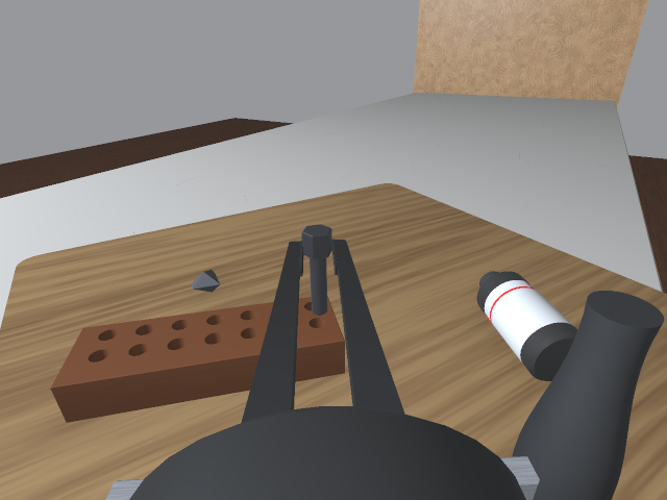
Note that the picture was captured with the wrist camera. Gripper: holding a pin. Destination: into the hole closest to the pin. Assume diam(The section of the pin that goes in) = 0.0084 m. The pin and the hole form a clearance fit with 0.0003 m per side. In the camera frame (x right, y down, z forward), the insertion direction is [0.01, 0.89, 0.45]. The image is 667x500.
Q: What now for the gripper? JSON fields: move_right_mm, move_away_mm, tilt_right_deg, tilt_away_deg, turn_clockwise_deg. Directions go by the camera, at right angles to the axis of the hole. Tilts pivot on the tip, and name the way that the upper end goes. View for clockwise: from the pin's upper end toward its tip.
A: {"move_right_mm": -1.5, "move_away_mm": 0.7, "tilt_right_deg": 0, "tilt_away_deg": 0, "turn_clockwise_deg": 0}
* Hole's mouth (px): (317, 322)
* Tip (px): (319, 311)
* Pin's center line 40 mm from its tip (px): (317, 243)
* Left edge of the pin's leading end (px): (313, 312)
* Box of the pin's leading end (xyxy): [314, 308, 325, 315]
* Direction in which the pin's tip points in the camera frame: [0.01, 0.89, 0.45]
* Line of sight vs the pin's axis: 54°
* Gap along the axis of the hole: 7.6 mm
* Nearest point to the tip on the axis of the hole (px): (316, 311)
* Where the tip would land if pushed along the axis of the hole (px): (320, 323)
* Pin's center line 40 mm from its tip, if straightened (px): (317, 243)
